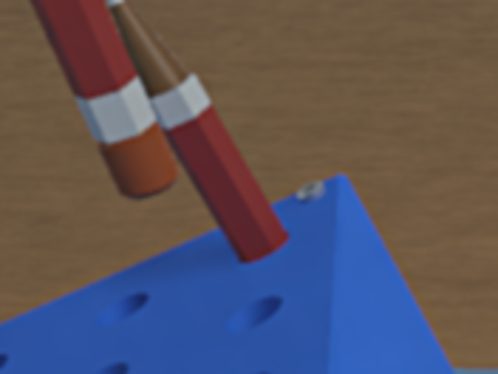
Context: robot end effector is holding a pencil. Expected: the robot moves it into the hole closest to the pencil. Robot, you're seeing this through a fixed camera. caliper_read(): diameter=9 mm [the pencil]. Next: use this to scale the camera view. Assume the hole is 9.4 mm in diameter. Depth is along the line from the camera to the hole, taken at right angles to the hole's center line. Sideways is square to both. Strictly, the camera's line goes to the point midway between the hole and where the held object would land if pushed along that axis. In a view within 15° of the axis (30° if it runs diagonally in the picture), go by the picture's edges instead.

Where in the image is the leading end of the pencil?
(152, 187)

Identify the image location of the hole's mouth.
(253, 314)

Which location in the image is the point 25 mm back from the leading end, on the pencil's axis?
(76, 22)

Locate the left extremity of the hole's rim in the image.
(225, 330)

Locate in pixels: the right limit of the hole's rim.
(281, 298)

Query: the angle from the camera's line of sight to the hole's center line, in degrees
69°

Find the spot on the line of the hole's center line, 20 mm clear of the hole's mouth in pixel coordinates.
(183, 199)

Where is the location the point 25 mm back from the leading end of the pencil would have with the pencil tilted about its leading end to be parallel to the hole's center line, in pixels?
(53, 29)

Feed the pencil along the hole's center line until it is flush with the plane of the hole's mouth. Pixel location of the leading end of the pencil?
(231, 315)

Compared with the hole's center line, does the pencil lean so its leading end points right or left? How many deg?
Left, 7°

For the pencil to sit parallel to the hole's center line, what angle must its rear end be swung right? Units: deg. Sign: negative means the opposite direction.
-7
